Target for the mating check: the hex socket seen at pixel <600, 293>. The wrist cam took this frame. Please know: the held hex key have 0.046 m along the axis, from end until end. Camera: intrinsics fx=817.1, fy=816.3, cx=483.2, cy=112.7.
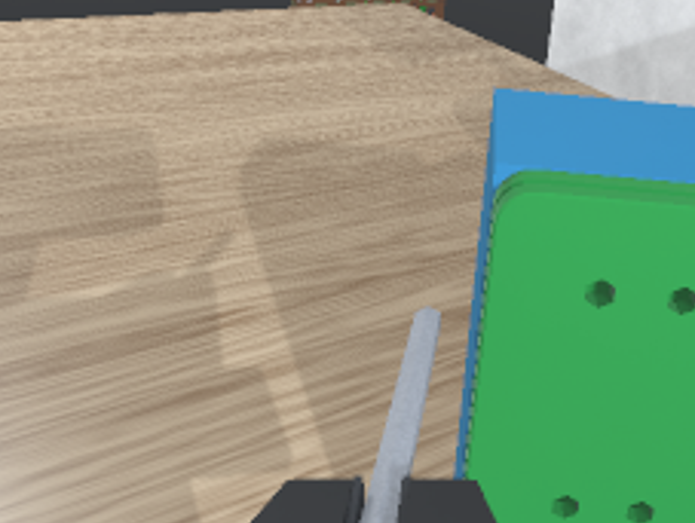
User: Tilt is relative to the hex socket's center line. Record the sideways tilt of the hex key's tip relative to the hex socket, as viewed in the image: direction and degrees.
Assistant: Right, 2°
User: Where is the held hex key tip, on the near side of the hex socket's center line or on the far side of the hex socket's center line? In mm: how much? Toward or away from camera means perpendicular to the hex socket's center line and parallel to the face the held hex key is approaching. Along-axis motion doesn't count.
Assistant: far side, 2.7 mm
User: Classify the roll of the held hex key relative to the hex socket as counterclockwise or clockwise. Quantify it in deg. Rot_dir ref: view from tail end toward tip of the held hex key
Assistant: Can't tell exactly from this view: probably between 3° clockwise and 26° counterclockwise. A closer look or another angle would help.
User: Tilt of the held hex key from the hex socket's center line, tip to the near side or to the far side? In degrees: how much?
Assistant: far side, 4°
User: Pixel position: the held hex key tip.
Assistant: (428, 318)
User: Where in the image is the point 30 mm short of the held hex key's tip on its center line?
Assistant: (395, 458)
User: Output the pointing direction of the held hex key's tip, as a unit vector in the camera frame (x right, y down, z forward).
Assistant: [0.05, -0.26, 0.96]
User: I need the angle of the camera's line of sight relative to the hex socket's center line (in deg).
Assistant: 33°
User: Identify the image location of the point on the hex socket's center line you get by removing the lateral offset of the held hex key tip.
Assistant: (600, 294)
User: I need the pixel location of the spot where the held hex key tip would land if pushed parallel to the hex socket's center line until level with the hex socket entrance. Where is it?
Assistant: (428, 317)
